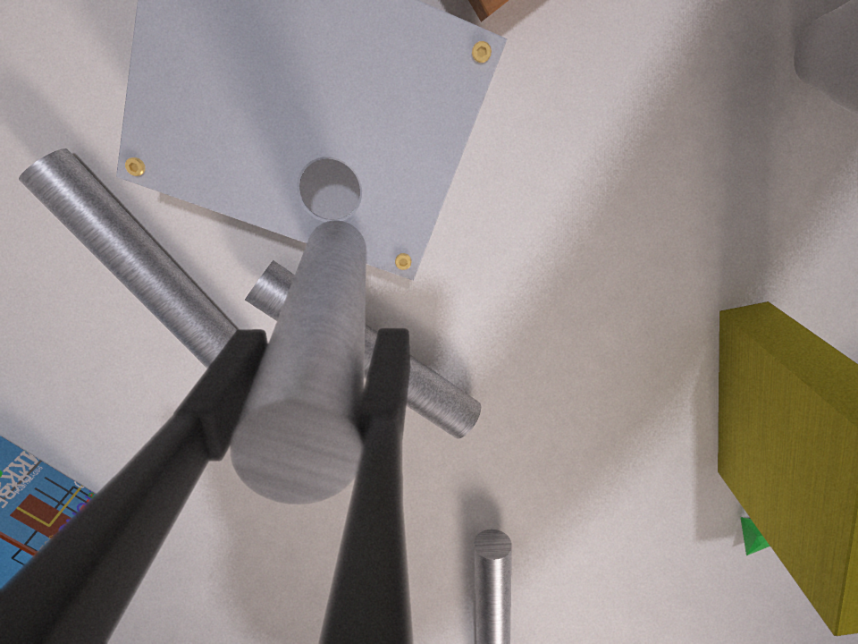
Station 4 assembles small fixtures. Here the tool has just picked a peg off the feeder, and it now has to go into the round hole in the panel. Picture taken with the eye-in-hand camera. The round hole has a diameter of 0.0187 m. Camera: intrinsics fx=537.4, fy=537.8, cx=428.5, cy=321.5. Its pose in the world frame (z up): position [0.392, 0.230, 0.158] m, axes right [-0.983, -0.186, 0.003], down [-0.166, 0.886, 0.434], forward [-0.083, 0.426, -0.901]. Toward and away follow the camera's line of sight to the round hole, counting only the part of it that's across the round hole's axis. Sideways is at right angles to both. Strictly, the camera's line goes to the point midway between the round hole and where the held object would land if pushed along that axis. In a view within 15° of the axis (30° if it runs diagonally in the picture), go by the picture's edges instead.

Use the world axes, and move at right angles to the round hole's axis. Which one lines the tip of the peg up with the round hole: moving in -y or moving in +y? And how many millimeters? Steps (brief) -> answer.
Move right ≈ -11.0 mm, along [-0.92, 0.39, 0.00]
Move away from the camera ≈ -13.8 mm, along [0.39, 0.92, 0.00]
y: -11.0 × 0.39 + -13.8 × 0.92 = -17.0 mm
Final answer: -y, 17.0 mm
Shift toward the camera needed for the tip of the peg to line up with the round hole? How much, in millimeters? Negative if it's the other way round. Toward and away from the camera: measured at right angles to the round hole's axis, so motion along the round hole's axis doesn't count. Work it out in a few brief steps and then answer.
Tip at [337, 249], round hole at [329, 190]
Gap along the axis ≈ 3.5 mm
Pushed straight in, it lands at [338, 245]
Its miss has a component of 42.0 px away from the camera
Scale that way ≈ 3.05 px/mm
Offset = 42.0 / 3.05 = 13.8 mm
Final answer: +13.8
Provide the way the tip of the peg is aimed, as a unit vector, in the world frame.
[0.09, 0.04, -0.99]
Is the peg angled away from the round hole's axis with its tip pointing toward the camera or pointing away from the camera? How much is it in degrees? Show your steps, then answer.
Tip at [337, 249]
50 mm back along its center line: [325, 310]
If it were straight, that would be at [304, 316]
The difference has a component of 14.8 px toward the camera
At about 3.87 px/mm, that's 14.8 / 3.87 = 3.8 mm
Its tail end leans asin(3.8 / 50) = 4° that way, so its tip points away from the camera
Final answer: away, 4°
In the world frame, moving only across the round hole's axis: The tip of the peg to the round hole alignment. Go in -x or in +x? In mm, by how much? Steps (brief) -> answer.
Move right ≈ -11.0 mm, along [-0.92, 0.39, 0.00]
Move away from the camera ≈ -13.8 mm, along [0.39, 0.92, 0.00]
x: -11.0 × -0.92 + -13.8 × 0.39 = 4.7 mm
Final answer: +x, 4.7 mm
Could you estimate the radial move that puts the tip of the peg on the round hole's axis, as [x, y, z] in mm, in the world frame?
[4.8, -17.0, 0.0]
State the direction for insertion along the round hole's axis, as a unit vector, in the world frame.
[0.00, 0.00, -1.00]
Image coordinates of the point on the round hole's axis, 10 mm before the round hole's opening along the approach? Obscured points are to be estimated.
[323, 198]
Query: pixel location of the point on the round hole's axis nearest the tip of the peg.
[327, 193]
